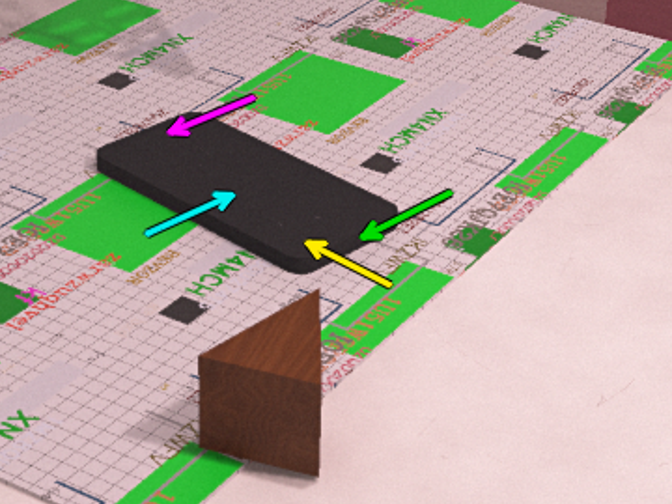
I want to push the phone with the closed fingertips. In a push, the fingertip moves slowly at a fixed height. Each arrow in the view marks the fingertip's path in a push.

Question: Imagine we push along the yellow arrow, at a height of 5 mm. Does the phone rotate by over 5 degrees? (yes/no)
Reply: no
